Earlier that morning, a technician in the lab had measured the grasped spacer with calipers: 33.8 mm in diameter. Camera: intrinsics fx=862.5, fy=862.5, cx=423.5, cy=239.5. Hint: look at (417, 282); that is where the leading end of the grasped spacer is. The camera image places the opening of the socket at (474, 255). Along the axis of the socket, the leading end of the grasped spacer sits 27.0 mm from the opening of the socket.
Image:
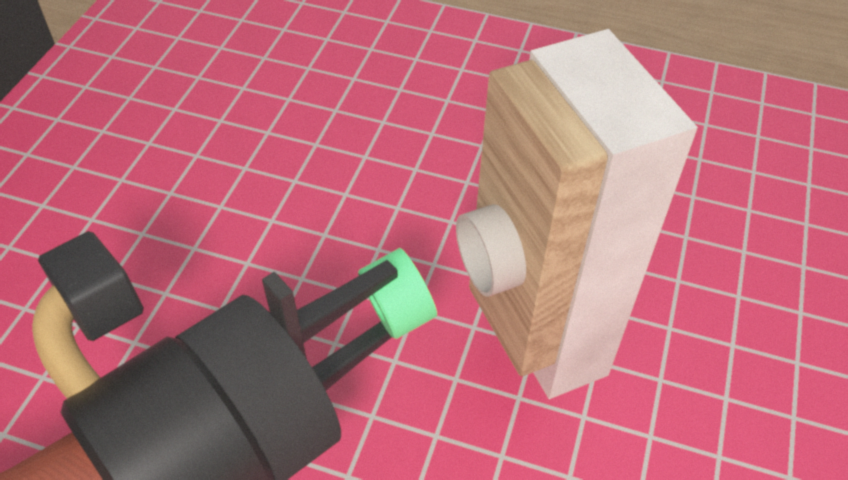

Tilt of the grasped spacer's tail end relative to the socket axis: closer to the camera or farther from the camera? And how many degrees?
5.5° farther
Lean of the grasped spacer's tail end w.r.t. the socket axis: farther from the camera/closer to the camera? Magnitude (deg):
5.5° farther
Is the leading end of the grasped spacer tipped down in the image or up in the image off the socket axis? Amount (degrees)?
9.7° up
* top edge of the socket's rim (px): (461, 219)
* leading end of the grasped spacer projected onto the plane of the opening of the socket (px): (473, 263)
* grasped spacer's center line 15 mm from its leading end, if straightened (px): (385, 293)
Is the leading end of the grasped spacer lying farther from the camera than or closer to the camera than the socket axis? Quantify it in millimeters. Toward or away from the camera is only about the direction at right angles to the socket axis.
4.2 mm farther
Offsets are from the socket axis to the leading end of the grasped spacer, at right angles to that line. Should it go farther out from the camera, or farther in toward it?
Farther in toward the camera, 4.2 mm.
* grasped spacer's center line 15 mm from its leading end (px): (387, 299)
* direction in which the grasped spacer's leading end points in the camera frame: [0.87, -0.47, 0.17]
